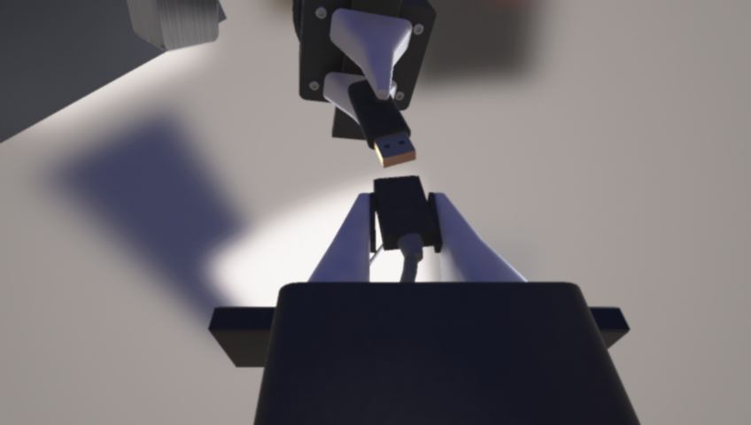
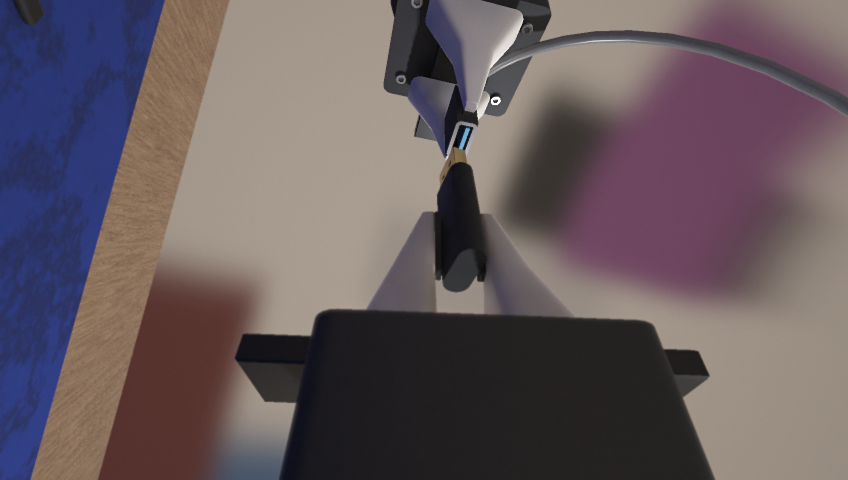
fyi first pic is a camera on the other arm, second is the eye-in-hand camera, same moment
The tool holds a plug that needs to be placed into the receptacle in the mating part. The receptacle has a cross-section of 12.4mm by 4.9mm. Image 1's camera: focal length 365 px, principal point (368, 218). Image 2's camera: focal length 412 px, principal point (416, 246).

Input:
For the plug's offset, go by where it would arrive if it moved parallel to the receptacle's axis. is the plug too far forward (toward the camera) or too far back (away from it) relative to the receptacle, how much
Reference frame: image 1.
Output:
too far forward, 1.9 mm
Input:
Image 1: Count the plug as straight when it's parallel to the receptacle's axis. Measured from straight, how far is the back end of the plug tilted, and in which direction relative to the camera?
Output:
2°, toward the camera
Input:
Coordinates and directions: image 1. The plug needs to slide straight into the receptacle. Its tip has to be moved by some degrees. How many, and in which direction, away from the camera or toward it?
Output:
2 degrees, toward the camera.
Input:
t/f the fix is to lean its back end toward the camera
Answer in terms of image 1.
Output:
false
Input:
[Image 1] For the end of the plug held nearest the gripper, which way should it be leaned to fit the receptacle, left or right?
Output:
right
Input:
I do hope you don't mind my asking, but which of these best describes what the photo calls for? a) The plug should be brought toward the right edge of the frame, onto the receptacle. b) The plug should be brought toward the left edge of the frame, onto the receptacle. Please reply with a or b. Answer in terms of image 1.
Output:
b
